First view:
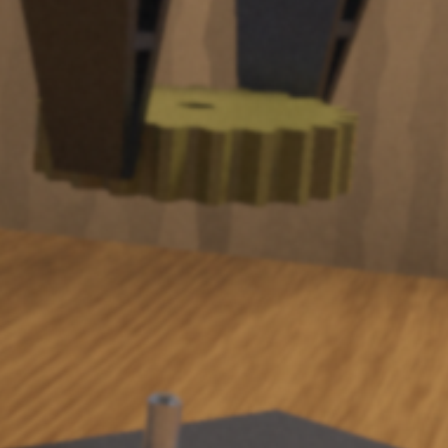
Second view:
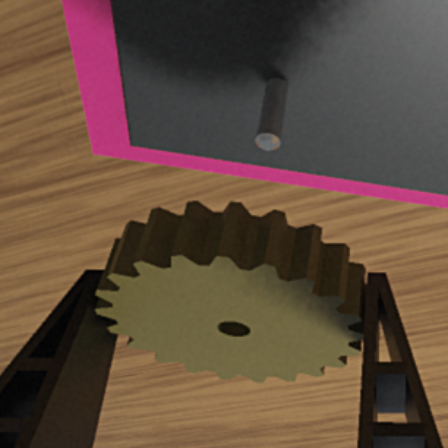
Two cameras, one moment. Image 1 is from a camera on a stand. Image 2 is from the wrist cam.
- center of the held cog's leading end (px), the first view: (190, 176)
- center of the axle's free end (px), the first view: (165, 394)
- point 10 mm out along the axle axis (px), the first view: (170, 336)
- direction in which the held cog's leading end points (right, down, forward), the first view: [-0.04, 0.96, 0.26]
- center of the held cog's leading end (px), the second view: (244, 278)
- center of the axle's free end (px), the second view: (267, 145)
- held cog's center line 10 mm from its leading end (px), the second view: (235, 321)
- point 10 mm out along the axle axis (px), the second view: (261, 177)
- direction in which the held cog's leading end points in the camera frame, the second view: [0.04, -0.81, 0.59]
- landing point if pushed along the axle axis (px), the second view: (267, 147)
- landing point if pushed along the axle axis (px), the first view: (169, 395)
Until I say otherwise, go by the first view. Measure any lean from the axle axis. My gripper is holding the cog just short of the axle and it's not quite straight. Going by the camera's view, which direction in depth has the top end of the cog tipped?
Toward the camera
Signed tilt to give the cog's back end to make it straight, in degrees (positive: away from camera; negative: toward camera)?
+2°
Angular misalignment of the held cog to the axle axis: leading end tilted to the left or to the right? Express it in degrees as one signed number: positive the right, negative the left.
1
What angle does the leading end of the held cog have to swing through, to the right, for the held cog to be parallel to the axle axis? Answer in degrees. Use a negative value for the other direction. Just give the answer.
-1
